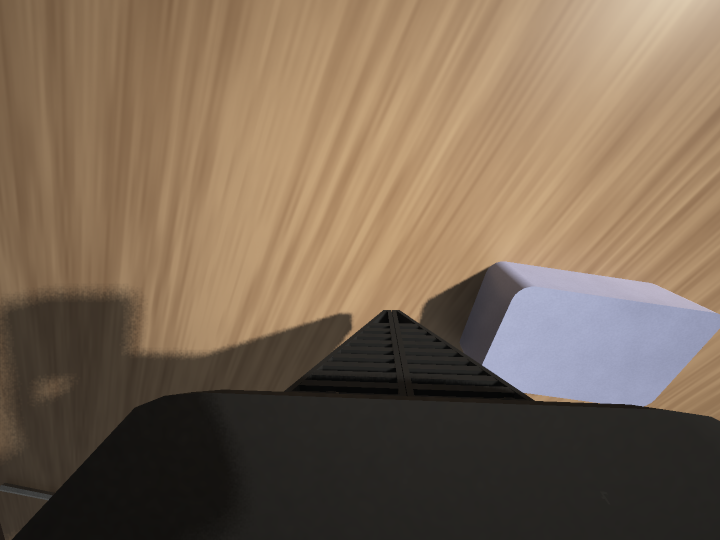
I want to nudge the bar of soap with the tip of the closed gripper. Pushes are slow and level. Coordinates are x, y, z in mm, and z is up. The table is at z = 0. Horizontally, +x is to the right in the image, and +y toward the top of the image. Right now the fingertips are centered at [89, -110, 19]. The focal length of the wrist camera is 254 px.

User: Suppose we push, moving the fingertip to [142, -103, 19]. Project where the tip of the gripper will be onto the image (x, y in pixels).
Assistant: [519, 310]

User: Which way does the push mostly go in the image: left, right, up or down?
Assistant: right

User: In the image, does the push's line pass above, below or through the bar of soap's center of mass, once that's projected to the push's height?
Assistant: Above it

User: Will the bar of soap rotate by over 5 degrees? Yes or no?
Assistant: Yes

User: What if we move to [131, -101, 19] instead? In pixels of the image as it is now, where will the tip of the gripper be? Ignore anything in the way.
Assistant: [492, 305]

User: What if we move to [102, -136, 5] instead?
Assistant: [413, 345]

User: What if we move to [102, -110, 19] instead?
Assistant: [422, 319]

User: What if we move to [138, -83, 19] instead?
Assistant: [520, 264]
